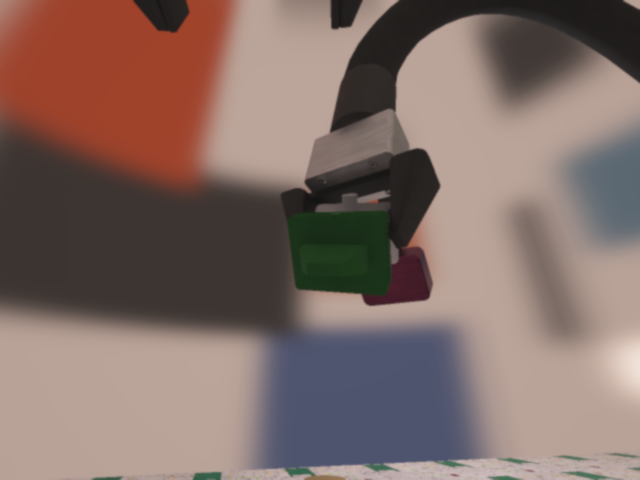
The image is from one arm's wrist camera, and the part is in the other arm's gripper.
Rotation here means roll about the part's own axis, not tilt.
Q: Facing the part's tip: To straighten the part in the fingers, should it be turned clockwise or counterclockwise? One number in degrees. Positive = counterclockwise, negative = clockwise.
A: 14
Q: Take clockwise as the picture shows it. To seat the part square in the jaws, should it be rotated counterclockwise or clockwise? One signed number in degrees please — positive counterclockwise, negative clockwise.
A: 14
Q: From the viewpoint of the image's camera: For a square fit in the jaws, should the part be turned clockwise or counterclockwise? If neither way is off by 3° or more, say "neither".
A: counterclockwise
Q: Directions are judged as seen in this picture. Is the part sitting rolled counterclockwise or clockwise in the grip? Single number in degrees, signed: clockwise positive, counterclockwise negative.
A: 14
